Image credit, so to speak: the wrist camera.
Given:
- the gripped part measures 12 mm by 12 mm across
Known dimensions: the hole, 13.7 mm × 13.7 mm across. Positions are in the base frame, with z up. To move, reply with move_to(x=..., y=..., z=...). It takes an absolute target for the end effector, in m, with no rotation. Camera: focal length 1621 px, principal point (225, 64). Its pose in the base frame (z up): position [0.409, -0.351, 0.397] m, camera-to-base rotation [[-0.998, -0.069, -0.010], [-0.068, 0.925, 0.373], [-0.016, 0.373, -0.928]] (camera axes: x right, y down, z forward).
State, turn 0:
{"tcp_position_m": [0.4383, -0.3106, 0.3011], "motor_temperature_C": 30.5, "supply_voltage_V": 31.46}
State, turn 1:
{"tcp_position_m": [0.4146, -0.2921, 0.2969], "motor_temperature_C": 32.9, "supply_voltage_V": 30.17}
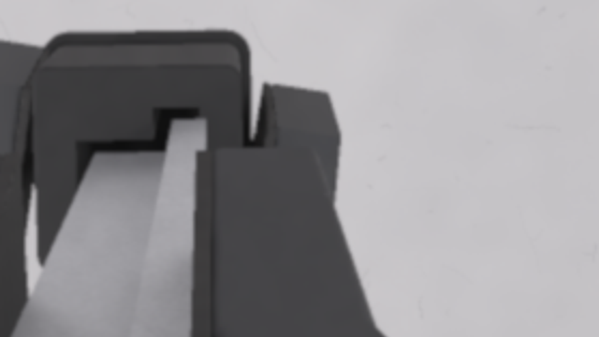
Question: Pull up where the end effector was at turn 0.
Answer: [0.4383, -0.3106, 0.3011]
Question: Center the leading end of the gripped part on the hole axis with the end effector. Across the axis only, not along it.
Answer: move_to(x=0.4162, y=-0.2920, z=0.2969)
